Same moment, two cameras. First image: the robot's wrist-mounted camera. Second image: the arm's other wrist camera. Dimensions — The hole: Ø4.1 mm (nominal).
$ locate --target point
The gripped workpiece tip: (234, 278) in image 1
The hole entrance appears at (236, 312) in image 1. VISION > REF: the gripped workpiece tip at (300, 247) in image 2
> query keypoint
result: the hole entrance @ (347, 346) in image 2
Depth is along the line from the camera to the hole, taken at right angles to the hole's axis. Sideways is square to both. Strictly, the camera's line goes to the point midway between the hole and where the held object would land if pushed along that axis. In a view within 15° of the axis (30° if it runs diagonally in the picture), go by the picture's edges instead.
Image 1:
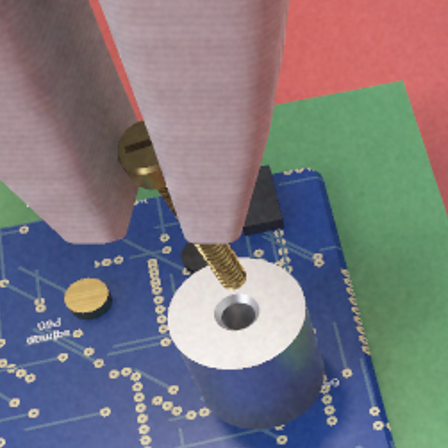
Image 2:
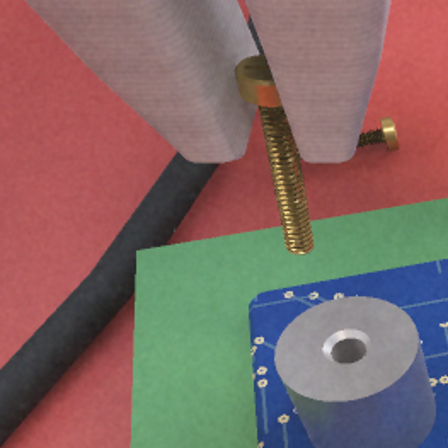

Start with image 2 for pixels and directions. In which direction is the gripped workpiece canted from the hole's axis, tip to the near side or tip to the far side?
Near side

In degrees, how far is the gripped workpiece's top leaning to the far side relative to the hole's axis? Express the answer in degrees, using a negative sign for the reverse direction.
+3

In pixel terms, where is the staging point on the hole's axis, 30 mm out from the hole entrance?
(256, 95)

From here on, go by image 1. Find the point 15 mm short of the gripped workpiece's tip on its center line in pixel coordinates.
(166, 174)

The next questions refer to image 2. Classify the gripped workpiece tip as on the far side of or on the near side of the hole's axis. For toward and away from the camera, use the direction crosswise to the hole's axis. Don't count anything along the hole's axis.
Far side

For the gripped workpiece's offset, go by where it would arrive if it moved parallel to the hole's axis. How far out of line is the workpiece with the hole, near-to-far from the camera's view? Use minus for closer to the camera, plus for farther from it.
+5 mm

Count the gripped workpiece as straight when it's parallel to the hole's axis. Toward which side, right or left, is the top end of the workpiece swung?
right

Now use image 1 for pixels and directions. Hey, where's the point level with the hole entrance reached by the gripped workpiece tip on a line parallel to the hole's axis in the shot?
(258, 342)

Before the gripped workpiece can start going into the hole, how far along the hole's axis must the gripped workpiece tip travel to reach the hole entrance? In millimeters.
10 mm

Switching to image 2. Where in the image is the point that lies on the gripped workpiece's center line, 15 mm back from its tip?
(274, 107)

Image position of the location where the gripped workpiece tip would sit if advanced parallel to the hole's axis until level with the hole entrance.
(327, 318)

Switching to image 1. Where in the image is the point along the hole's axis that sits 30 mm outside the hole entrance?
(141, 75)

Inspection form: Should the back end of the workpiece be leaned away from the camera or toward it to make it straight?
The back end should be leaned 3° away from the camera.

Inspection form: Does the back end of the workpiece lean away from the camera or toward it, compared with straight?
The back end leans 3° toward the camera.
